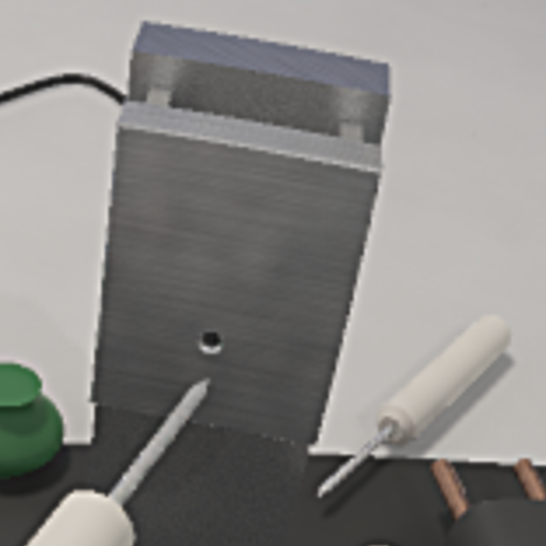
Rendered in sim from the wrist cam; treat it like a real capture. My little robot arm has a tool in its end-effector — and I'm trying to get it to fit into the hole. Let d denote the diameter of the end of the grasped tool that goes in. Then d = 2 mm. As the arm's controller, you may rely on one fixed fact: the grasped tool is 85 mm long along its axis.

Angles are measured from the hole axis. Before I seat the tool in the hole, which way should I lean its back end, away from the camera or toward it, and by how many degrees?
Toward the camera, by 2 degrees.
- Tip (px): (207, 379)
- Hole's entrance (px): (210, 342)
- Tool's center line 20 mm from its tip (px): (142, 465)
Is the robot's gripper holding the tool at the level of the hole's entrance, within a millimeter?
No
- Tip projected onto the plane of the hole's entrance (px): (213, 346)
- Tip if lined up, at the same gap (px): (204, 375)
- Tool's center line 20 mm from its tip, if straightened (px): (189, 475)
